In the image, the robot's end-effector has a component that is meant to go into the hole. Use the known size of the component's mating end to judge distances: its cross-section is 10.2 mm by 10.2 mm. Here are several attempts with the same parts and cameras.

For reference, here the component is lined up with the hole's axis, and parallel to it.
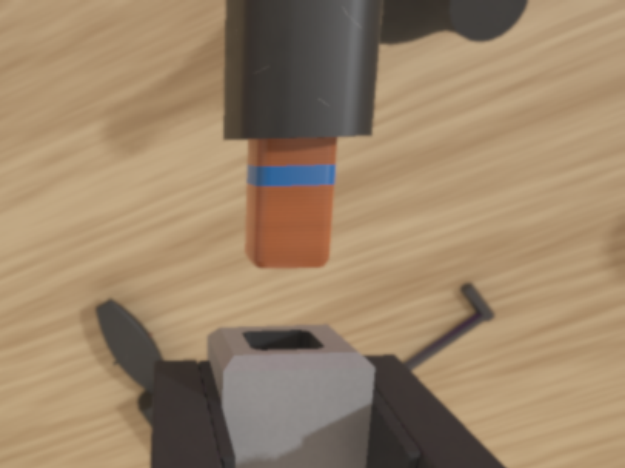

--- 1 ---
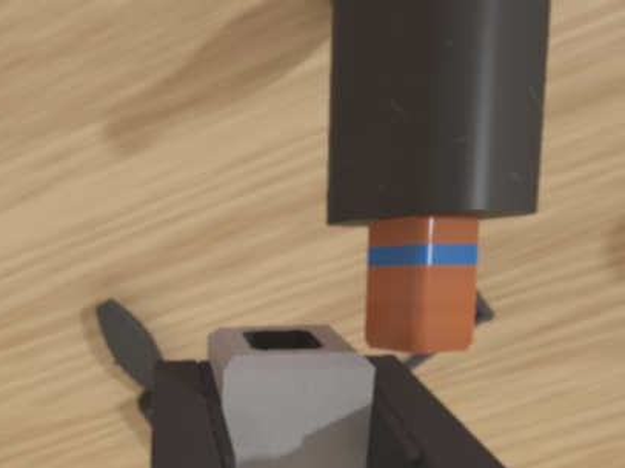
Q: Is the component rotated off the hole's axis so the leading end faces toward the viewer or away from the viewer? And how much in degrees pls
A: toward, 11°

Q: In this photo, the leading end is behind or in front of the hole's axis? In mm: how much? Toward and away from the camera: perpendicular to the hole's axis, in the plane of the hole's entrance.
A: in front, 4.7 mm

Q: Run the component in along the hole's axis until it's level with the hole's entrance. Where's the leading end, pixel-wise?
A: x=415, y=357

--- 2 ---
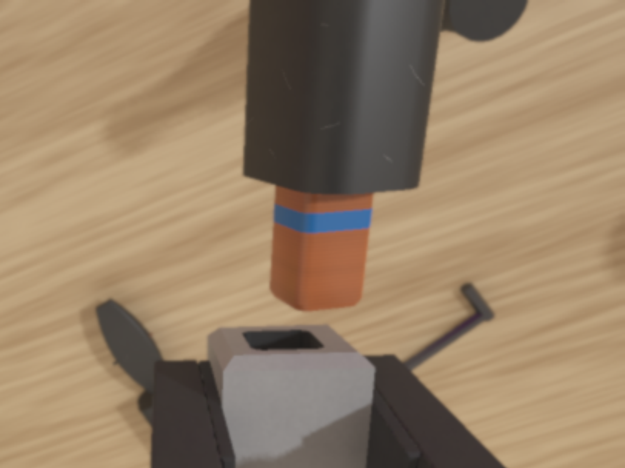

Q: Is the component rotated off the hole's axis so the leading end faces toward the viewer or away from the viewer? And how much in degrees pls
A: away, 4°

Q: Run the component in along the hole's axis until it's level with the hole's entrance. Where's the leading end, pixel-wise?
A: x=311, y=340

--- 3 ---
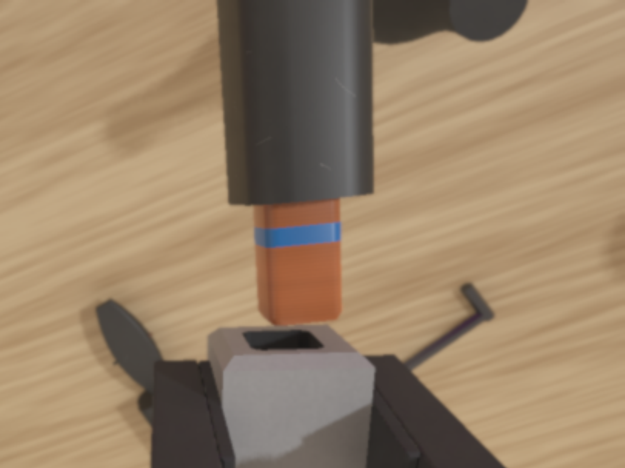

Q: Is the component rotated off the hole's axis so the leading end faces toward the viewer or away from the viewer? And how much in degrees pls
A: toward, 3°

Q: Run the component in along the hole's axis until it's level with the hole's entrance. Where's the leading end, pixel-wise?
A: x=297, y=339

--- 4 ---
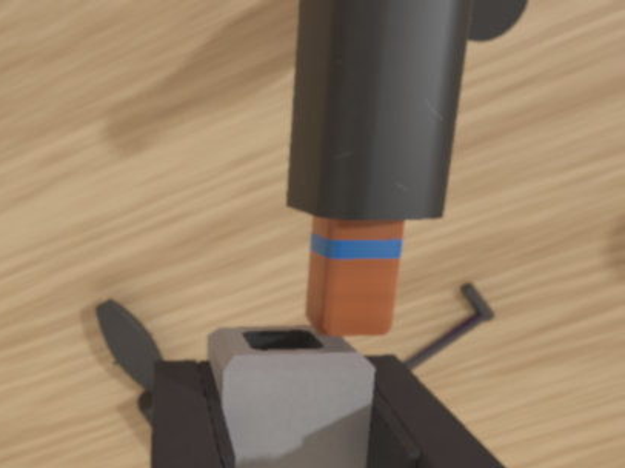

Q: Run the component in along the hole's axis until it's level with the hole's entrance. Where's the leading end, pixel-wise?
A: x=345, y=338

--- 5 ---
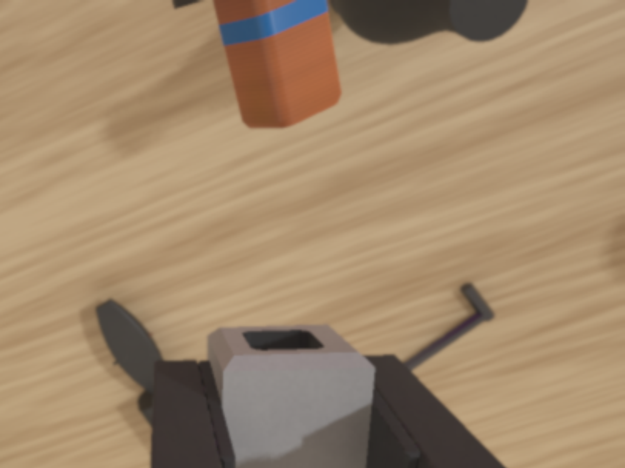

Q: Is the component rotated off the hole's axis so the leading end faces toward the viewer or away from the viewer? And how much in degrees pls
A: away, 14°

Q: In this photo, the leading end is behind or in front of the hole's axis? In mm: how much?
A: in front, 0.1 mm

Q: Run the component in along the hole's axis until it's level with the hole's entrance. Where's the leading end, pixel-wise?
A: x=281, y=339
